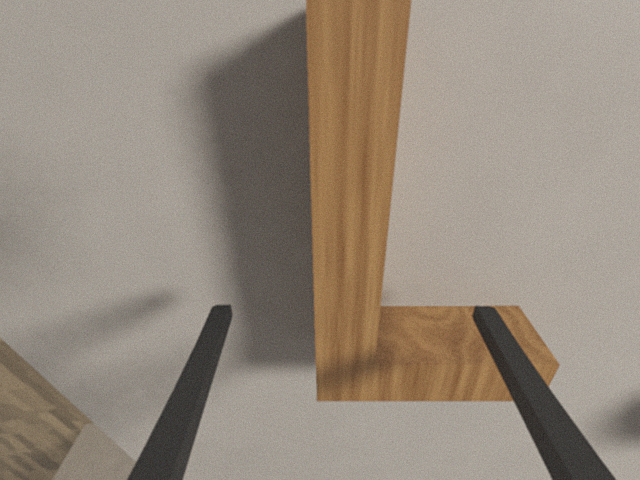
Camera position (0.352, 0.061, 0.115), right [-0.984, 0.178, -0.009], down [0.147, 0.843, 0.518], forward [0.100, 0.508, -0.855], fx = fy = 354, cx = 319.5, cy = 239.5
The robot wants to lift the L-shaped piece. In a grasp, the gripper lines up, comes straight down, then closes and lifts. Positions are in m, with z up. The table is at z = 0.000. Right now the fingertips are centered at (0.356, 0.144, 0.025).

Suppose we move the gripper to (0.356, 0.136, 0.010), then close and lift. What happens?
It's held firmly, and lifts cleanly.

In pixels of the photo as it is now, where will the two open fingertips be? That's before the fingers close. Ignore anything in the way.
(234, 264) and (459, 265)

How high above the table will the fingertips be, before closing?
0.010 m
